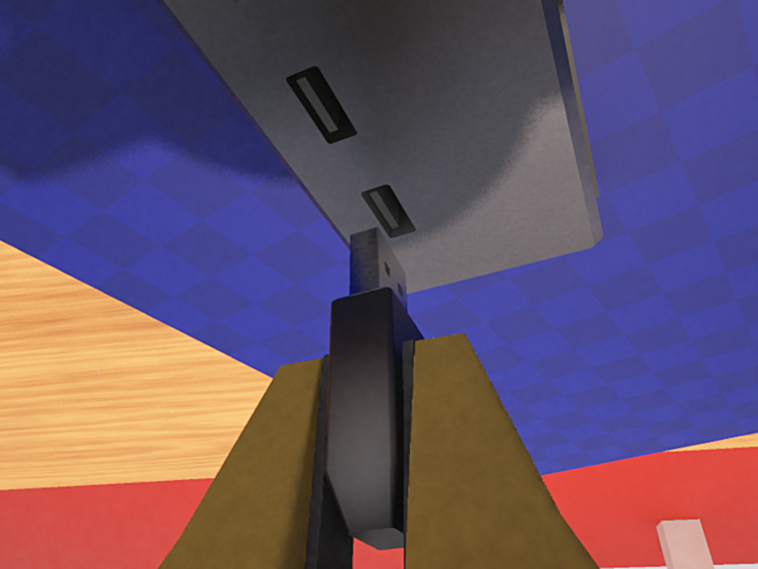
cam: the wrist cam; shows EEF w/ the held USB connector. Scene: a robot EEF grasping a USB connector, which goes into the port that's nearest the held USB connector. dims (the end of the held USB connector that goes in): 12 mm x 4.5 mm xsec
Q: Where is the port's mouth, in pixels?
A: x=389, y=212
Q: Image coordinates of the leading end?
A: x=379, y=253
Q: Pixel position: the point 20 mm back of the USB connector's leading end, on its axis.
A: x=381, y=370
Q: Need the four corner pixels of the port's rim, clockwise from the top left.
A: x=359, y=192, x=388, y=183, x=417, y=231, x=390, y=238
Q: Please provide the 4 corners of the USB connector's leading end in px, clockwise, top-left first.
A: x=349, y=233, x=377, y=225, x=406, y=272, x=379, y=279
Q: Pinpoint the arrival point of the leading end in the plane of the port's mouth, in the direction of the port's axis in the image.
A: x=379, y=196
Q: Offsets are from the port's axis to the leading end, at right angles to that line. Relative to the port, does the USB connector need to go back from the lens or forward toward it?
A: Back from the lens, 3.8 mm.
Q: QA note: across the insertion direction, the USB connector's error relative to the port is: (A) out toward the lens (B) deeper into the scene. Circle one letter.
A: A
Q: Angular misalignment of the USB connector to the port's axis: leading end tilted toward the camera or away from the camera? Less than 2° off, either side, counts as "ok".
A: ok
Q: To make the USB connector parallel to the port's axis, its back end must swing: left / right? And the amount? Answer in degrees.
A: 1° left
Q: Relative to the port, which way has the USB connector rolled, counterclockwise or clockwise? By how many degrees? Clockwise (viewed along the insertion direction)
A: 2° clockwise
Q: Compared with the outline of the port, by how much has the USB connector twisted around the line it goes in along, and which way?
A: Clockwise, 2°.
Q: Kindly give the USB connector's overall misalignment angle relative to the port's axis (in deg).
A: 1
